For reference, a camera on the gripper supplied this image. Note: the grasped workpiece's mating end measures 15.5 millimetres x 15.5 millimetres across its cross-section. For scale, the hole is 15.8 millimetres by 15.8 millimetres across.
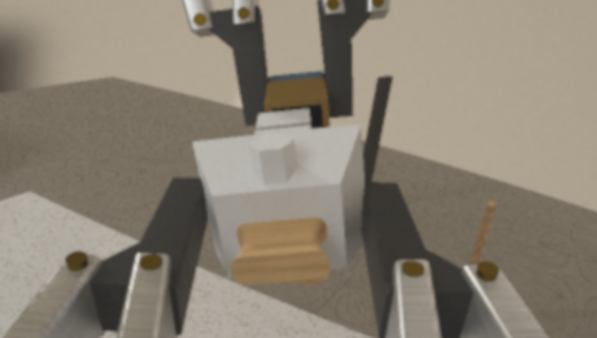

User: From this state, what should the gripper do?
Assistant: Swing the grasped workpiece's tail end 3° further from the camera, pivoting on its tip. Shift the grasped workpiece 3.8 mm to the right and 0.6 mm nearer to the camera. Then push it straight in.
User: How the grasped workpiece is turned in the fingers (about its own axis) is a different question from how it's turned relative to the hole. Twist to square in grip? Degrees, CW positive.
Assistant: +8°
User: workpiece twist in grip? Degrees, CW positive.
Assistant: -8°
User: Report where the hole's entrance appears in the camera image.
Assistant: [298, 129]
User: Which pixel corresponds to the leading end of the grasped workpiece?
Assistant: [286, 133]
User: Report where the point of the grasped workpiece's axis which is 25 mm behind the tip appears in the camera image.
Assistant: [284, 168]
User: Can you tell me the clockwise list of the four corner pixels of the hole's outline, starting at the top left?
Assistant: [270, 108], [321, 103], [325, 149], [276, 153]
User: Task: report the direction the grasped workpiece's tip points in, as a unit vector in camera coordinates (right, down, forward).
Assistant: [0.01, -0.51, 0.86]
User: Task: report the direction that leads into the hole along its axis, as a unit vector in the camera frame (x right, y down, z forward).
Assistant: [0.01, -0.54, 0.84]
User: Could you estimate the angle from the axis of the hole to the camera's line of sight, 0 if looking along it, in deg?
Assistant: 25
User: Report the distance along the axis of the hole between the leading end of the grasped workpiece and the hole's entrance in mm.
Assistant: 1.8 mm
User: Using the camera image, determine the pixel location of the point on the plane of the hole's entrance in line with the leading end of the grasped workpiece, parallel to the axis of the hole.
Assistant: [286, 131]
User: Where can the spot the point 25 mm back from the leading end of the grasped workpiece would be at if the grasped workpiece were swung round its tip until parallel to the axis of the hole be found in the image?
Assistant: [285, 171]
